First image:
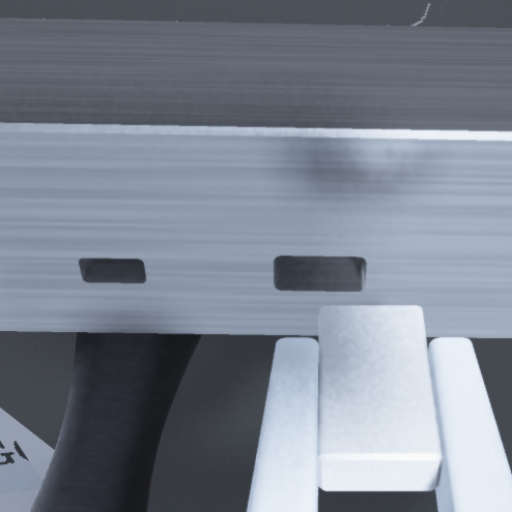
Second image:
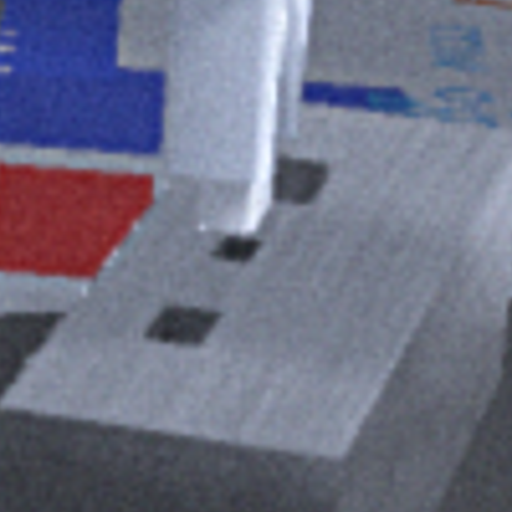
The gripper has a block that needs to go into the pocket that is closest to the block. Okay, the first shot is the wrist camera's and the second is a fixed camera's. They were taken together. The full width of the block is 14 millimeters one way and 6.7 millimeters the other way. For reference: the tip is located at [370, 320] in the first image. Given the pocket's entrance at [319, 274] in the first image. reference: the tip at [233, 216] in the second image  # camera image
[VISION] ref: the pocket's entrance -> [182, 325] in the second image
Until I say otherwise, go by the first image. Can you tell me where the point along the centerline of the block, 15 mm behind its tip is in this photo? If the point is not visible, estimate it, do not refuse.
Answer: [375, 405]
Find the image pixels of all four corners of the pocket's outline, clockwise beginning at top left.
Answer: [273, 255], [367, 256], [364, 292], [274, 290]
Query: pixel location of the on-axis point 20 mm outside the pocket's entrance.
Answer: [318, 367]
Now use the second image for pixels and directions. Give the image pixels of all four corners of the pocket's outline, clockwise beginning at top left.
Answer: [165, 303], [224, 312], [199, 348], [139, 339]
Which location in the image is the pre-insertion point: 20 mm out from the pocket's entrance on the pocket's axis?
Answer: [195, 170]
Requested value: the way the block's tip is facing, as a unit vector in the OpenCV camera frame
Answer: [-0.03, 0.96, 0.29]
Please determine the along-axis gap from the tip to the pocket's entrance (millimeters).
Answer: 17.1
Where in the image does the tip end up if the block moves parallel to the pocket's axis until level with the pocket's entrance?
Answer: [221, 350]
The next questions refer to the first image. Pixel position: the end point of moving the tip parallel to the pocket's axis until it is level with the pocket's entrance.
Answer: [365, 243]
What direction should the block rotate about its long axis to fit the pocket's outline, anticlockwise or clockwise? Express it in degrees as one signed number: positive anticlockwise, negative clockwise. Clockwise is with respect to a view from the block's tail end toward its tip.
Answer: -1
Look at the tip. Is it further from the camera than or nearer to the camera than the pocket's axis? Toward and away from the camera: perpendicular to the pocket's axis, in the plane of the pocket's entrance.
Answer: nearer
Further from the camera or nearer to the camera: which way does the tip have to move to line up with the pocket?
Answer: further
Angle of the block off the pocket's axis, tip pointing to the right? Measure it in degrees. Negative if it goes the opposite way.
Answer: 0
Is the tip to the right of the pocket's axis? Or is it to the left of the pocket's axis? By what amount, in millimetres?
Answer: 7.2 mm right
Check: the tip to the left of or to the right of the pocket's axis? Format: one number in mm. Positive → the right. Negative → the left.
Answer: 7.2
